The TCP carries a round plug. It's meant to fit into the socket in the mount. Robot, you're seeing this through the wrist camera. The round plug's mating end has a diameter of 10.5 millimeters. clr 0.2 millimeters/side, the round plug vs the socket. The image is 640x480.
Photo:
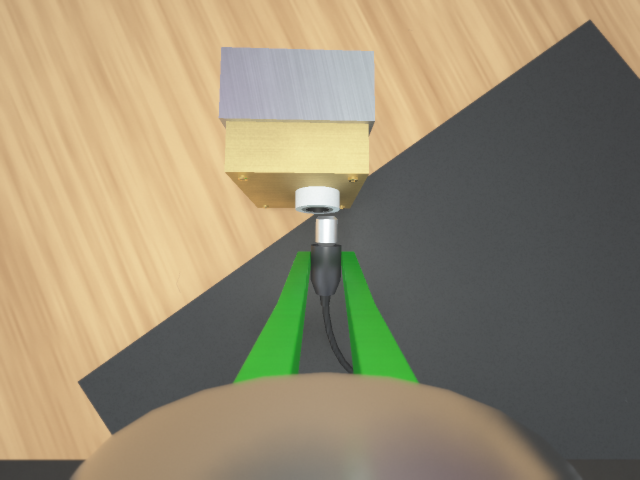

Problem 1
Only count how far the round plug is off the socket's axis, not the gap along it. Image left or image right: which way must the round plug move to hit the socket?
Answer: Image left

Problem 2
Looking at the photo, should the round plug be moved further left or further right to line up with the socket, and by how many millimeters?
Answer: Further left, 4.4 mm

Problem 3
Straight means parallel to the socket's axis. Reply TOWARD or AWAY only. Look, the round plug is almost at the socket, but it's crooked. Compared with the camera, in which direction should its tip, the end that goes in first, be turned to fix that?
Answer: AWAY
